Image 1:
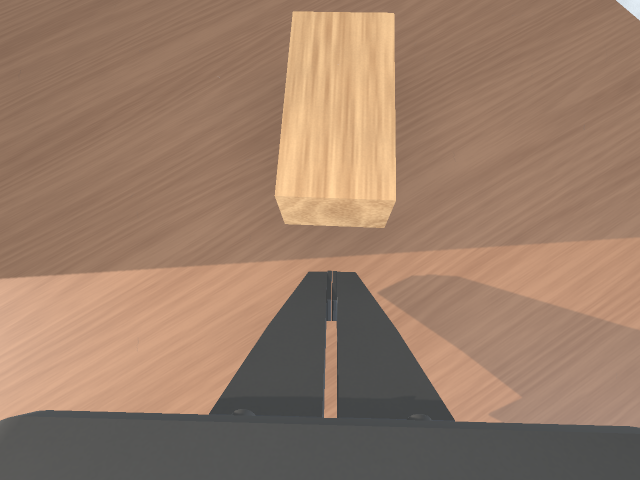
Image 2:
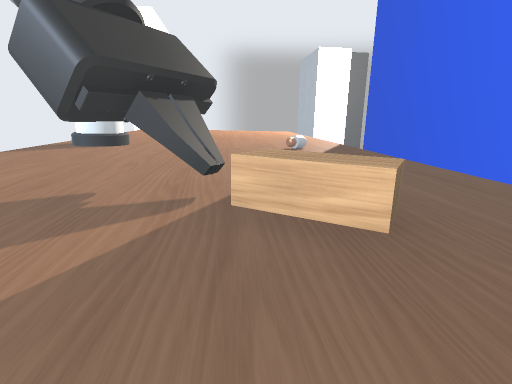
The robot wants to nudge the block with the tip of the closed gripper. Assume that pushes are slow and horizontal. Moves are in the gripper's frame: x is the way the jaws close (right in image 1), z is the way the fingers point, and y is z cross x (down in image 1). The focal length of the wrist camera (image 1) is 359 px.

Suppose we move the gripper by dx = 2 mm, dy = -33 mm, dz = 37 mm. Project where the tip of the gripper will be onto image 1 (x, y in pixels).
(336, 166)

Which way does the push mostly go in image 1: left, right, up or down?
up

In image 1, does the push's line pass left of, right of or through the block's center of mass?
Through it

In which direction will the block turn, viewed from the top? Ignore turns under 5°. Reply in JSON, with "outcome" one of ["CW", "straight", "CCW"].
{"outcome": "straight"}
